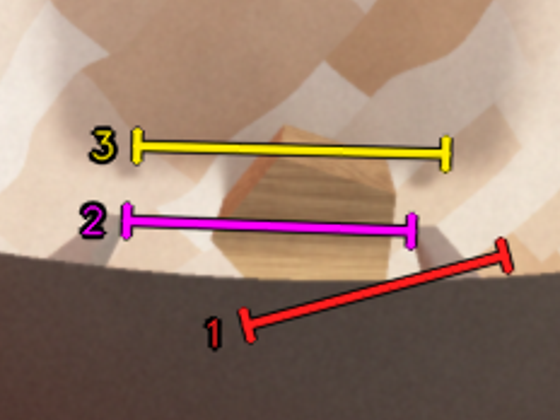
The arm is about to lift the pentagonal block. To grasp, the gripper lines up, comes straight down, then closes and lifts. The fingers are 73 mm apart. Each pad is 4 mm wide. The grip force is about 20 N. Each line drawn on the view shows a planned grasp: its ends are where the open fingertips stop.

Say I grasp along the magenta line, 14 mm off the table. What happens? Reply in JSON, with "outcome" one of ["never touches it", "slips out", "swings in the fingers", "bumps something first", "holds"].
{"outcome": "holds"}
